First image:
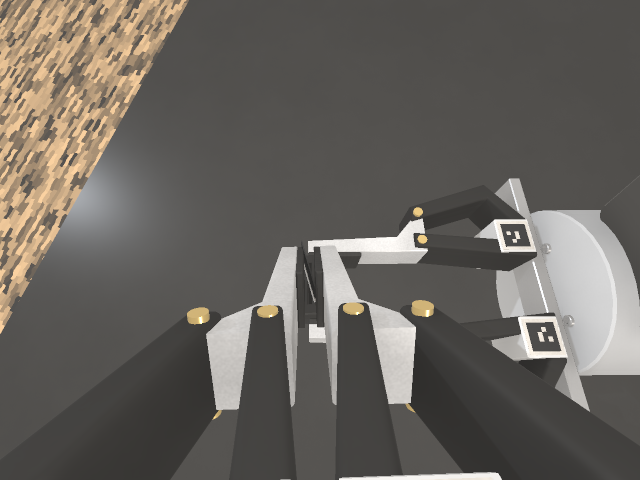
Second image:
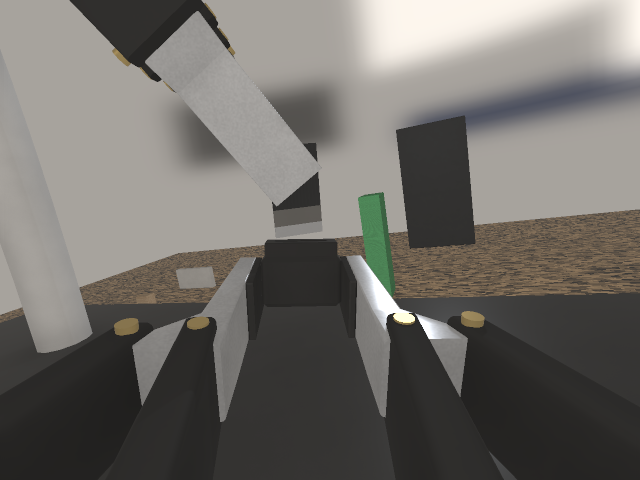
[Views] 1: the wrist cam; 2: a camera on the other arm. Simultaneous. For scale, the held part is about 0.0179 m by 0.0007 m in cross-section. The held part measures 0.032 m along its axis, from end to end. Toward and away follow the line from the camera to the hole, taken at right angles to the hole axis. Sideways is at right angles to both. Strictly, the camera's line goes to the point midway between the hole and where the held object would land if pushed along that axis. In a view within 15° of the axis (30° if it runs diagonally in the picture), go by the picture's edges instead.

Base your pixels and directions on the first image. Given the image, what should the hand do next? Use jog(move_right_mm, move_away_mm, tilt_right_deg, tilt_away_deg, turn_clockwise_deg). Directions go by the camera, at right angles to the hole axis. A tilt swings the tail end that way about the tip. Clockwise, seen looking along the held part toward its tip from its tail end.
jog(0.1, 0.4, -4, 6, 15)
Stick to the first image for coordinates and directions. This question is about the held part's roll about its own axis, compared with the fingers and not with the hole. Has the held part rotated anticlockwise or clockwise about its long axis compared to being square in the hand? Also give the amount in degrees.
anticlockwise, 14°
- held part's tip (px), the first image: (309, 282)
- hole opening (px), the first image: (309, 282)
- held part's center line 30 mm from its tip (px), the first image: (308, 265)
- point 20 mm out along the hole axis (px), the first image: (304, 269)
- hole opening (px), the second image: (300, 240)
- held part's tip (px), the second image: (299, 234)
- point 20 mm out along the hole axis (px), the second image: (300, 186)
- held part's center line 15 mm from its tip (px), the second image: (296, 194)
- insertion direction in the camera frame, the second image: [0.01, 0.99, 0.15]
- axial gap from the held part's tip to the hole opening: 2.3 mm
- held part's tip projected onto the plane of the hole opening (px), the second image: (299, 240)
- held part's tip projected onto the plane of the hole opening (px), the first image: (309, 283)
